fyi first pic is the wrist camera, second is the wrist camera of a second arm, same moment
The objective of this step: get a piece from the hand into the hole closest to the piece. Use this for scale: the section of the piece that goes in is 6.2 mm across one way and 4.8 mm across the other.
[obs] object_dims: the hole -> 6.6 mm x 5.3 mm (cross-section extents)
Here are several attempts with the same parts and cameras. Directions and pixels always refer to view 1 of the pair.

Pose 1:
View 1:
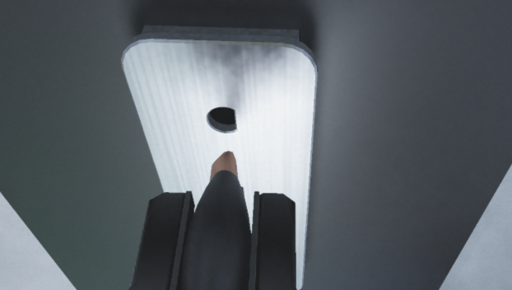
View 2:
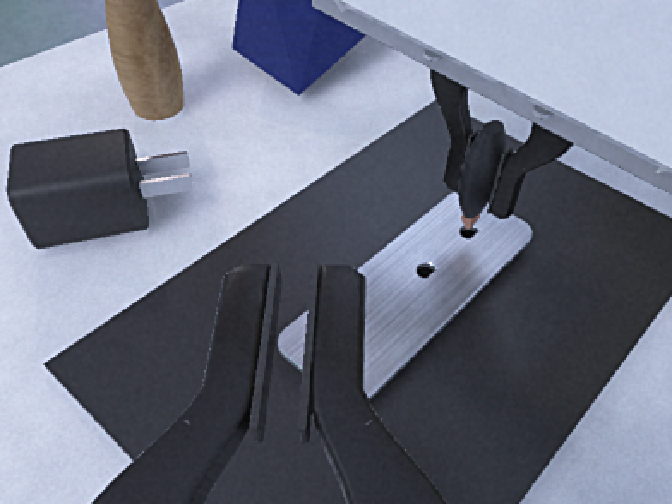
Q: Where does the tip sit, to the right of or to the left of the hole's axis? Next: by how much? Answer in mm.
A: right, 1.8 mm

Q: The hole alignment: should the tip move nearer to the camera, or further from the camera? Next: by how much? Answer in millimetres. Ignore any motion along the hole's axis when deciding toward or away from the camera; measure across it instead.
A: nearer, 3.1 mm

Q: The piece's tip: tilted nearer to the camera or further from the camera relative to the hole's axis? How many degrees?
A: further, 1°
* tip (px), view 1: (229, 156)
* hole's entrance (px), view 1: (224, 120)

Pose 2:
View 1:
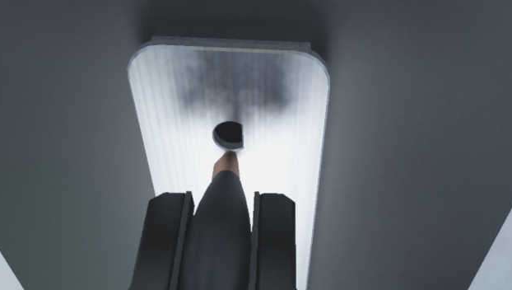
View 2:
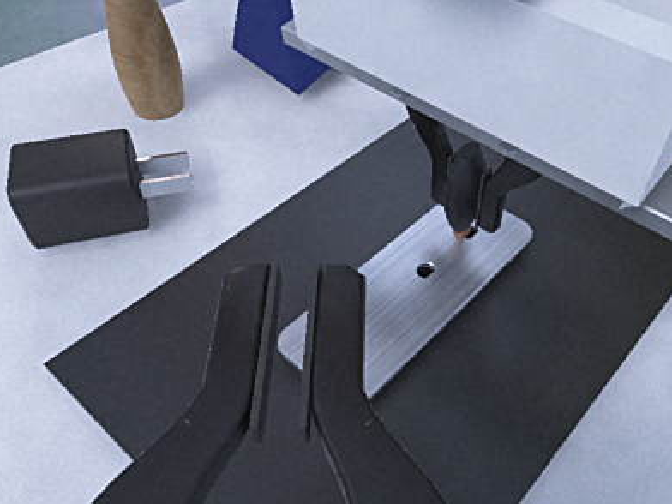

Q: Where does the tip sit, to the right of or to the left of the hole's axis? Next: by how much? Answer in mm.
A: right, 0.6 mm

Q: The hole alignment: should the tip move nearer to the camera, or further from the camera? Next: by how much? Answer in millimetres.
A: nearer, 4.4 mm

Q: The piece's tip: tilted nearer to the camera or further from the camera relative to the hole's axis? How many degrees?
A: nearer, 7°
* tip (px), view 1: (231, 156)
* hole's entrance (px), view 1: (231, 136)

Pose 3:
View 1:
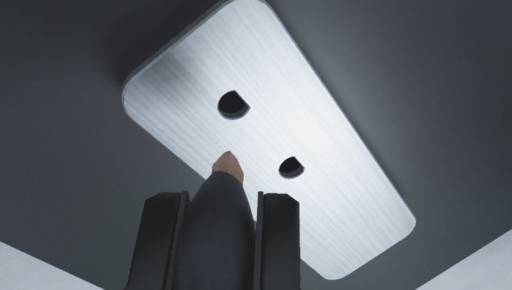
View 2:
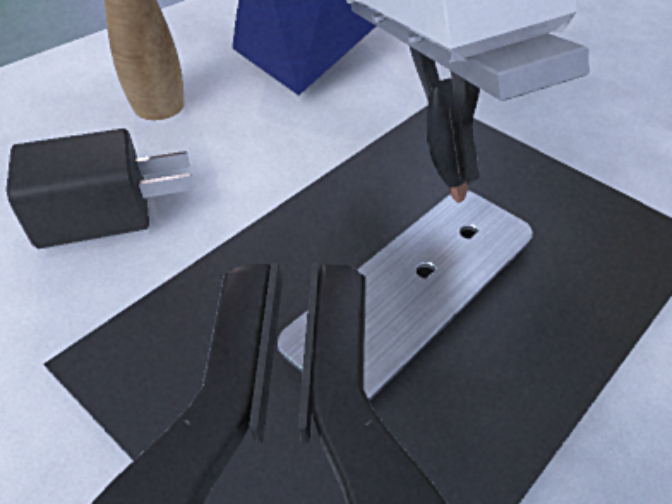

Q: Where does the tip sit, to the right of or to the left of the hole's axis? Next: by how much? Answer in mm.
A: left, 4.6 mm

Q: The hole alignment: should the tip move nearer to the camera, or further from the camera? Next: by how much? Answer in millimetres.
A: nearer, 2.3 mm

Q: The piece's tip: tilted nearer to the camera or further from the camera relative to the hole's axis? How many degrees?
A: nearer, 4°
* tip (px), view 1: (230, 156)
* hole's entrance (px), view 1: (234, 105)

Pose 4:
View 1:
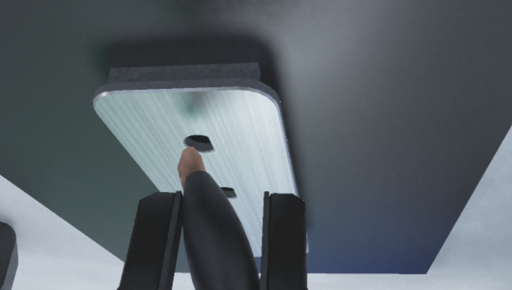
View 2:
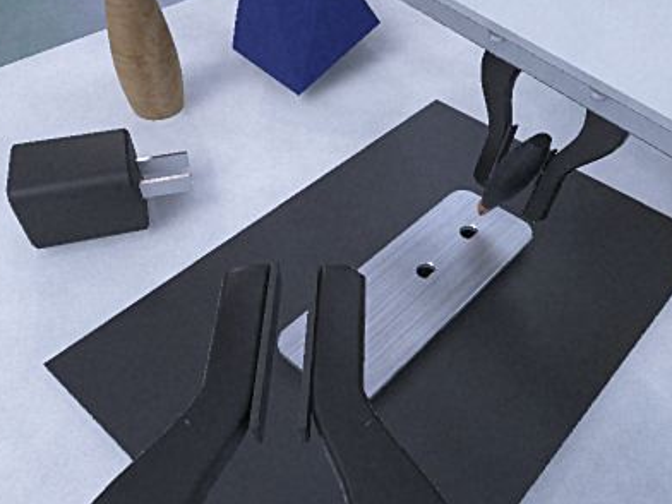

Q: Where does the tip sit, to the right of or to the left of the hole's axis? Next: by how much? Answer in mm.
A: left, 1.9 mm

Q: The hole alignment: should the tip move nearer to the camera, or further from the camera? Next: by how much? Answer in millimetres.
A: further, 5.6 mm

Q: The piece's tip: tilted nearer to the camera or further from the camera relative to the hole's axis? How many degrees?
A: further, 8°
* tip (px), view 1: (189, 151)
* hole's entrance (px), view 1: (201, 144)

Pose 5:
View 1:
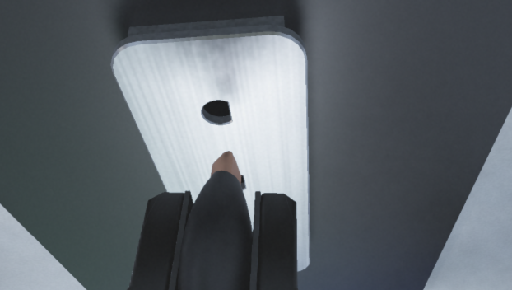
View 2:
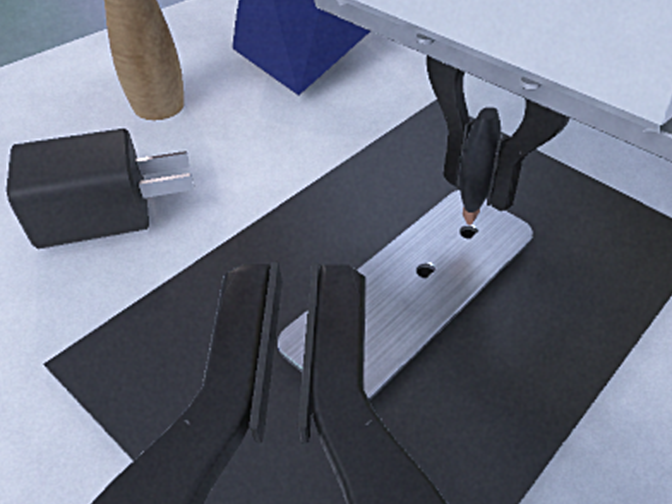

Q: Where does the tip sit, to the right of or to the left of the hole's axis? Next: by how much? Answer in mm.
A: right, 2.0 mm

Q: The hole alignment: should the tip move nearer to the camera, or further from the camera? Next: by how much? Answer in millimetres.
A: nearer, 3.2 mm

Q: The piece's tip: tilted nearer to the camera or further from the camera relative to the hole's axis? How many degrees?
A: further, 4°
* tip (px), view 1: (229, 156)
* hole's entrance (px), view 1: (219, 113)

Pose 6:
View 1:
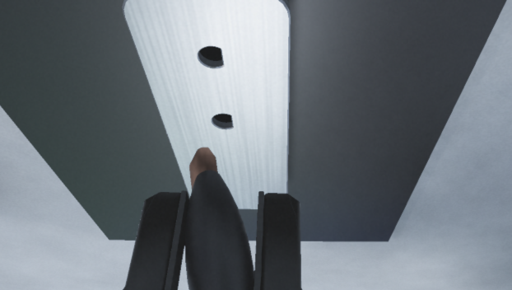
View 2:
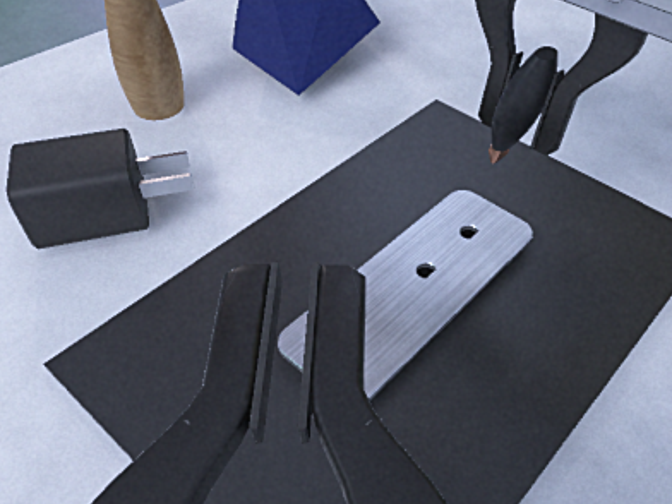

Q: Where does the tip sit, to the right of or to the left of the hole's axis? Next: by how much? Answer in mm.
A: right, 0.1 mm

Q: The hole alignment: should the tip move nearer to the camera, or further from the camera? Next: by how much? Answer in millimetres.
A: further, 5.2 mm

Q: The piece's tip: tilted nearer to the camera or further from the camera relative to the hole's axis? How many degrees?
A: further, 4°
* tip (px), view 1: (204, 151)
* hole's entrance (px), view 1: (213, 57)
